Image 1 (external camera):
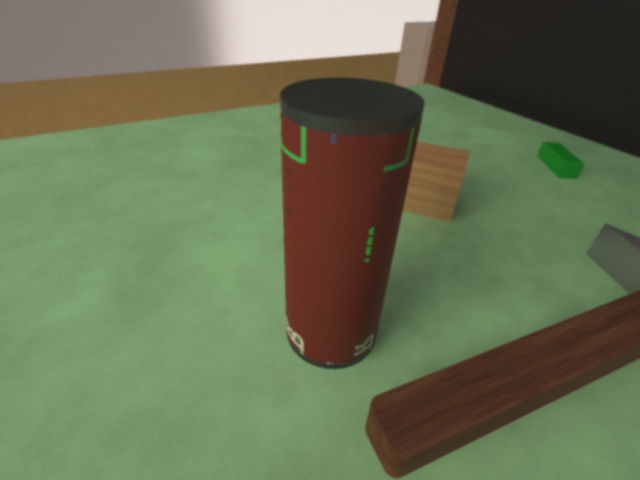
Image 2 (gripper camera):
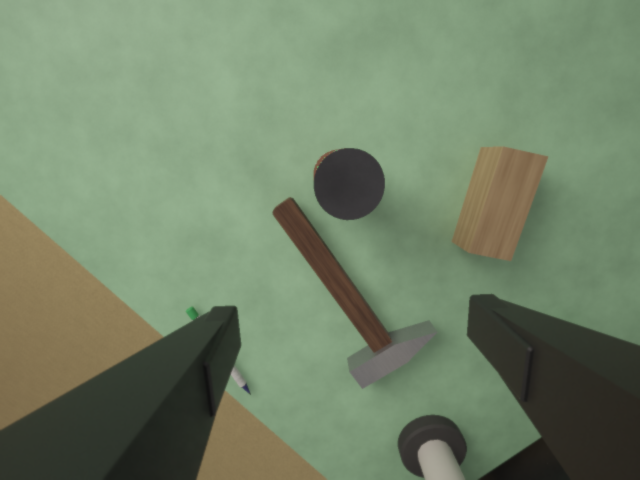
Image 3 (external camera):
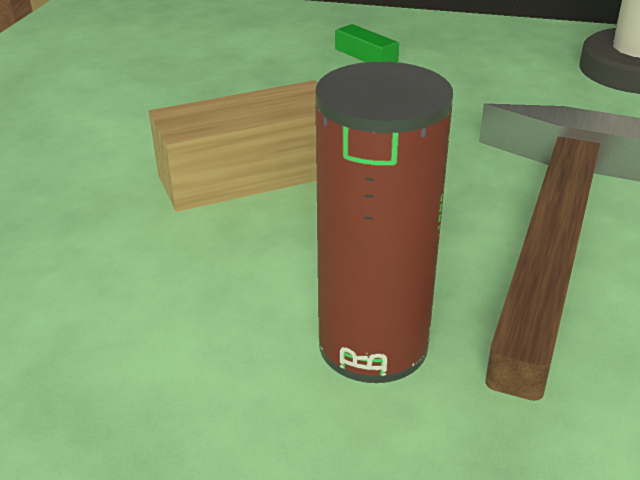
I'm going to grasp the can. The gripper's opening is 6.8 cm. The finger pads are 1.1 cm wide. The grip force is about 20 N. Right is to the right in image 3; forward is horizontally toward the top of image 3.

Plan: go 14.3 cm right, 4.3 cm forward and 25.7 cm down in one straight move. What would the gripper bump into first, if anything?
Nothing
